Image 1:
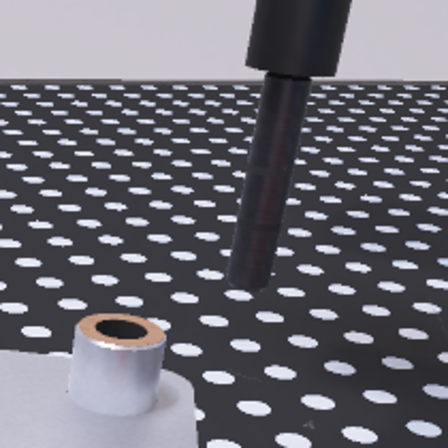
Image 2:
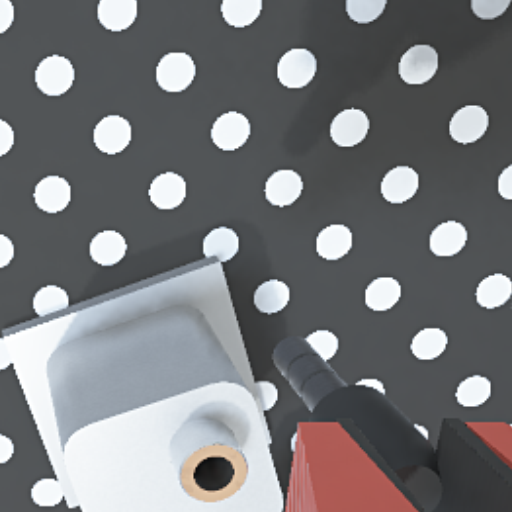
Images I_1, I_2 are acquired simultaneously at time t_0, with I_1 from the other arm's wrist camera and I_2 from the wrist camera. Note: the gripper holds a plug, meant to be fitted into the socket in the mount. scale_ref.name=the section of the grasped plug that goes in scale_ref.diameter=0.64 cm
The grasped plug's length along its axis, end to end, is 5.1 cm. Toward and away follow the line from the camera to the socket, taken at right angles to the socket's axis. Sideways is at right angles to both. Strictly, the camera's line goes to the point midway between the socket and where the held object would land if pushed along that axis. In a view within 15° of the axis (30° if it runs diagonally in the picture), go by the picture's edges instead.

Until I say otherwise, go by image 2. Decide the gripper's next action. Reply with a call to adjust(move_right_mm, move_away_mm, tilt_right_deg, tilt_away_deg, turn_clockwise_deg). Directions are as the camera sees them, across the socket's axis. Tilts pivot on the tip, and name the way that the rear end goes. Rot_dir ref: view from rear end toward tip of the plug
adjust(-20.9, 14.7, -1, 3, 0)
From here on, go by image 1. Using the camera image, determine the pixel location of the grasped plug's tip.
(246,287)
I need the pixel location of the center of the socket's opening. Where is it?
(121,329)
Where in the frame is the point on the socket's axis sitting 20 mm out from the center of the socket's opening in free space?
(142,180)
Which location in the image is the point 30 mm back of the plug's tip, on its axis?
(290,69)
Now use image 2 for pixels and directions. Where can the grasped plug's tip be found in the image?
(290,352)
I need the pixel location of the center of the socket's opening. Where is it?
(213,473)
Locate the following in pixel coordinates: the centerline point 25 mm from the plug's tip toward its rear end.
(339,410)
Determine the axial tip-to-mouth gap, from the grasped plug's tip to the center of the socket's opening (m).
0.0014 m
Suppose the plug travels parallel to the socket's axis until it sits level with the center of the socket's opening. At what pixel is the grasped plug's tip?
(288,349)
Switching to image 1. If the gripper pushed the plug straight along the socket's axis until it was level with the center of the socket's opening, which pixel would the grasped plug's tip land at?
(244,296)
